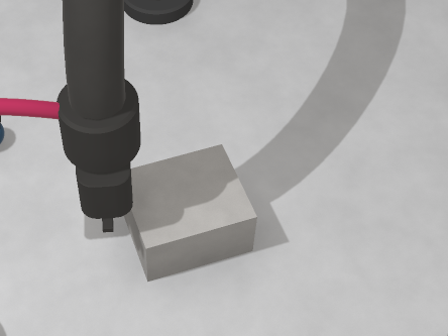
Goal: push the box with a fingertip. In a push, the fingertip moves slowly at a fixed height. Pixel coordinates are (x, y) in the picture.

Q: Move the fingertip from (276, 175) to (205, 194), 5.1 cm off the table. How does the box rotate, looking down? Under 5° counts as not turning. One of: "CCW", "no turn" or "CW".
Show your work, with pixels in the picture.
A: In the picture, it goes mostly left.
The center of mass is at (185, 211). Projected to the push's height, it's at (185, 199).
The push's line passes through the center of mass.
Pushing left, through the center of mass, slides it with almost no turn.
Answer: no turn
